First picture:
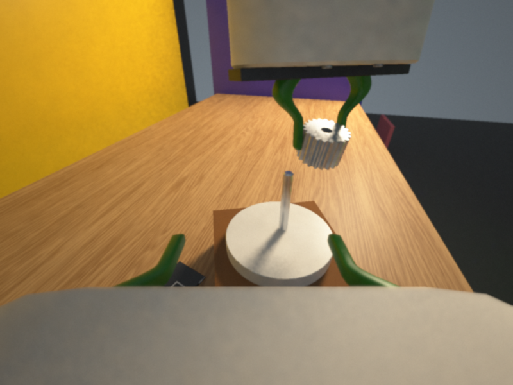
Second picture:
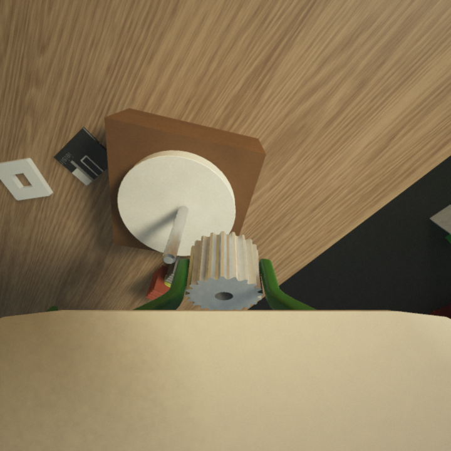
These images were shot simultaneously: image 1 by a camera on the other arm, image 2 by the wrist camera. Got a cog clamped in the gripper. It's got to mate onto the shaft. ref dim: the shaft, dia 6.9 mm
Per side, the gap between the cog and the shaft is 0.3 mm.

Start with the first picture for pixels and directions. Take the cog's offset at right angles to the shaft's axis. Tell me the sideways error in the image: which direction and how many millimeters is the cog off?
Right, 18.0 mm
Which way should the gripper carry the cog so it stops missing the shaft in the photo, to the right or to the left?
It should carry it to the left.
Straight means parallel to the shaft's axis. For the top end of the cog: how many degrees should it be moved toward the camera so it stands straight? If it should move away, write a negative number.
-10°
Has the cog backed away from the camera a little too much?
Yes
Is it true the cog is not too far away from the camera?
No
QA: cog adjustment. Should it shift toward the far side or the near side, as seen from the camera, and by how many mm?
Near side, 22.9 mm
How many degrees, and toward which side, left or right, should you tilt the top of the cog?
7 degrees, left
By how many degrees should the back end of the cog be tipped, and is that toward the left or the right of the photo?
7°, toward the left.
